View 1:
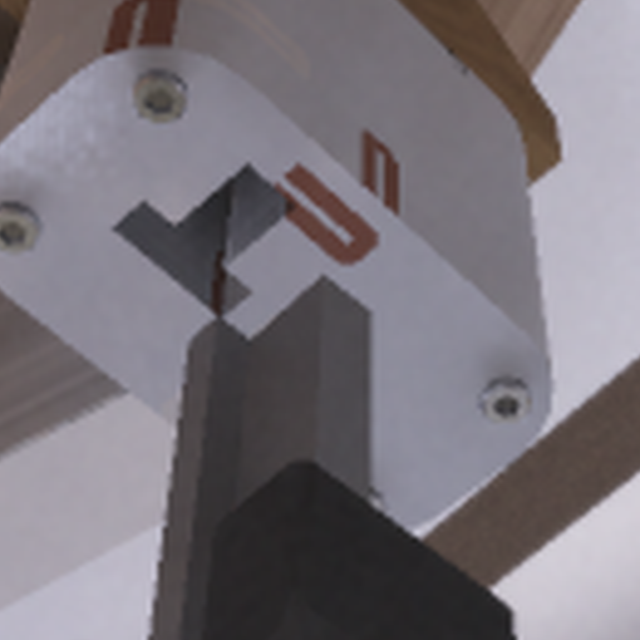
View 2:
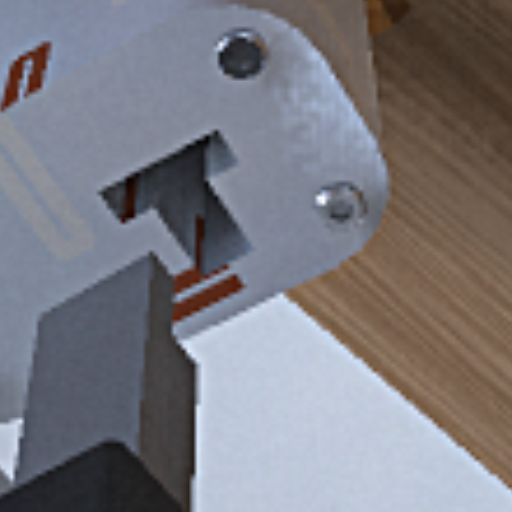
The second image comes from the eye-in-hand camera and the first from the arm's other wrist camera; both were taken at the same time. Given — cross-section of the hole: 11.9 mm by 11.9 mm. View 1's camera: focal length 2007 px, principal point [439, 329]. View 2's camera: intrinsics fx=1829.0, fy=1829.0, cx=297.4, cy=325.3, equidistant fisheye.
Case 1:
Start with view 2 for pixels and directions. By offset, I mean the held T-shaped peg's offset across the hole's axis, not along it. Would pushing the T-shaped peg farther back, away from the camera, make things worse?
Yes

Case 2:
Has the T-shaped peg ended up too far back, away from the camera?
Yes

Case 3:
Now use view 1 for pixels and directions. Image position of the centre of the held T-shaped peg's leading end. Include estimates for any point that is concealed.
[296, 338]

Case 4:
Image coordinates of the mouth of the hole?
[219, 230]

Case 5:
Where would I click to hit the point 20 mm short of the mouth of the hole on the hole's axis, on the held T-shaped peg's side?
[200, 379]

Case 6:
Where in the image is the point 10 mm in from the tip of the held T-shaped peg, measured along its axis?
[291, 418]

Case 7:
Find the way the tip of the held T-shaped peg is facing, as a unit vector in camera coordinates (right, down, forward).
[-0.02, -0.56, 0.83]

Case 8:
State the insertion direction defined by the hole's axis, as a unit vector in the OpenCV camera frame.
[-0.02, -0.56, 0.83]

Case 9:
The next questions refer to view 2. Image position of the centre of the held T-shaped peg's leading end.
[135, 331]

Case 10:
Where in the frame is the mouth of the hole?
[193, 213]

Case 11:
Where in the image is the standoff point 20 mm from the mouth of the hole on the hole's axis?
[187, 346]

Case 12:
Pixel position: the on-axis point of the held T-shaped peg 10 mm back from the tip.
[129, 404]

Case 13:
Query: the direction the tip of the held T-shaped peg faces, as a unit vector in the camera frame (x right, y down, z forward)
[-0.02, -0.56, 0.83]

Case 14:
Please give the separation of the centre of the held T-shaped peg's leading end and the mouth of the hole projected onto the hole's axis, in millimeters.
10.2 mm

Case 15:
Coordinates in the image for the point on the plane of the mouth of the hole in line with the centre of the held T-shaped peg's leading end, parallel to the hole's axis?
[140, 266]

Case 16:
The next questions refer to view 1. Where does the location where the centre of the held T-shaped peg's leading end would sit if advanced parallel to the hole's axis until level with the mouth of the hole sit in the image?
[300, 266]
